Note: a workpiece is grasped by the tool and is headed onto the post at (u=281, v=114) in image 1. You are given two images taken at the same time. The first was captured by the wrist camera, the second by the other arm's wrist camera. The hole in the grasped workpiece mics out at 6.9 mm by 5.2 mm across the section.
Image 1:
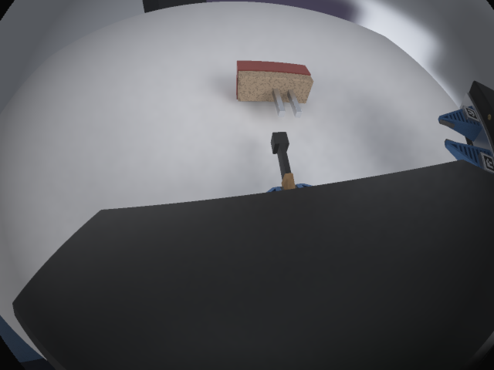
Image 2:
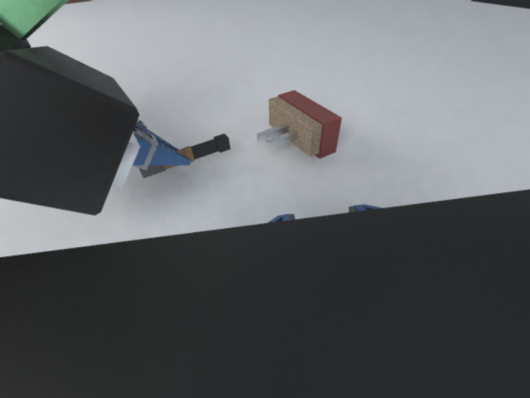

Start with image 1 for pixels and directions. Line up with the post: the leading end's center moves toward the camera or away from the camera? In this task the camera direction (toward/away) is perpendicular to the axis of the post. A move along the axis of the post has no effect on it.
away
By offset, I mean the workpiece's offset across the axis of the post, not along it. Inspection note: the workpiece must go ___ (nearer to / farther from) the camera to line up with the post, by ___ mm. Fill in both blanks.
Farther from, 4 mm
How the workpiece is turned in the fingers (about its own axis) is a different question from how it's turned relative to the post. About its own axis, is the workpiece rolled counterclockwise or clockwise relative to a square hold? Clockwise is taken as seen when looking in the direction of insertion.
clockwise
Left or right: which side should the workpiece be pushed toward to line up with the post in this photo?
right
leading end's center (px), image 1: (278, 137)
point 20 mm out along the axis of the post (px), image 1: (287, 133)
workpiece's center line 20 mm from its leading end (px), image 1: (283, 162)
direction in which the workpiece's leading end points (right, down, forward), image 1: [-0.08, -0.88, 0.46]
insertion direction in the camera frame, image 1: [-0.08, -0.88, 0.46]
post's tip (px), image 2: (258, 137)
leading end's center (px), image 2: (227, 141)
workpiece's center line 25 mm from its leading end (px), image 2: (199, 151)
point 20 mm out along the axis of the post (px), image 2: (236, 145)
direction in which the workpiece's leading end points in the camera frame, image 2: [0.86, -0.38, 0.35]
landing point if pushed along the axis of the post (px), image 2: (253, 132)
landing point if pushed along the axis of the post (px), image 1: (272, 112)
